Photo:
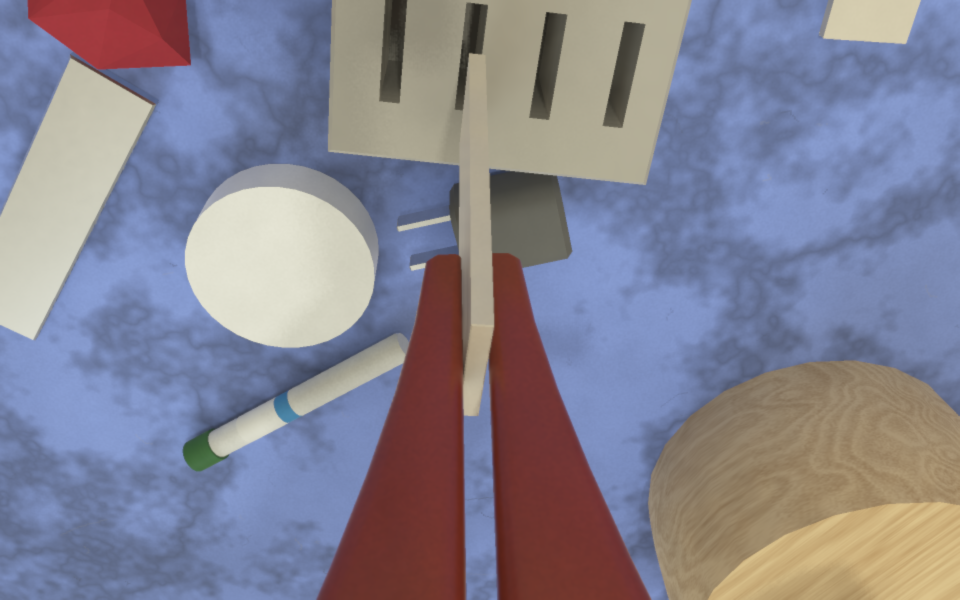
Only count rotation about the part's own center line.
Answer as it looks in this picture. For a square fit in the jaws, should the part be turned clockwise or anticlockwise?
anticlockwise
